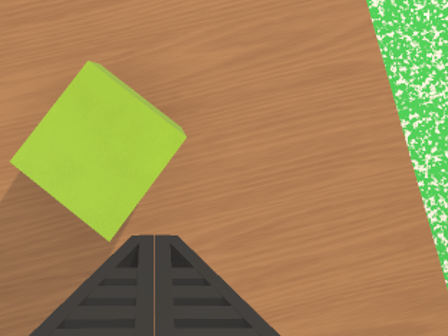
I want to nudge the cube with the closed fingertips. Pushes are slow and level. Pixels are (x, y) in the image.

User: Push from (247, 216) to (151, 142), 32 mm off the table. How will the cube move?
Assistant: It slides, and turns counterclockwise by about 10° (seen from above).
